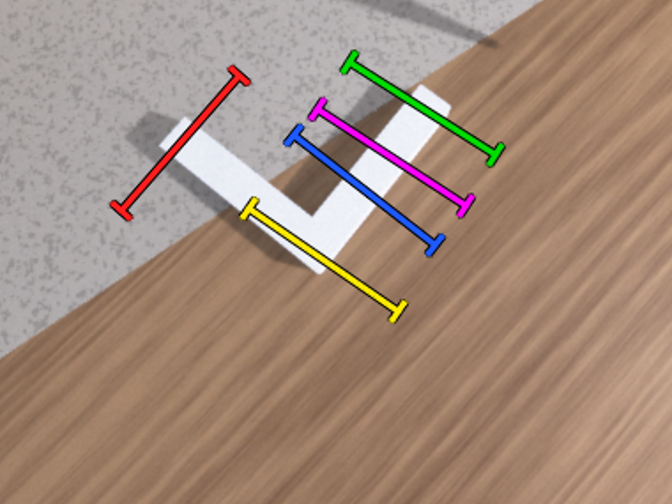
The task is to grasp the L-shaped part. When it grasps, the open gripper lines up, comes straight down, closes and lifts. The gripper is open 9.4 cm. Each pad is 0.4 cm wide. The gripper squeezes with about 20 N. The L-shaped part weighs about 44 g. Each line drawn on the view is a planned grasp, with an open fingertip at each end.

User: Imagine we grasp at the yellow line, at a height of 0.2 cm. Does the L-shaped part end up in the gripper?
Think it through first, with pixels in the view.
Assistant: Open fingertips: (248, 208) and (398, 311)
Way in: a finger hits the L-shaped part at (241, 201).
Answer: No
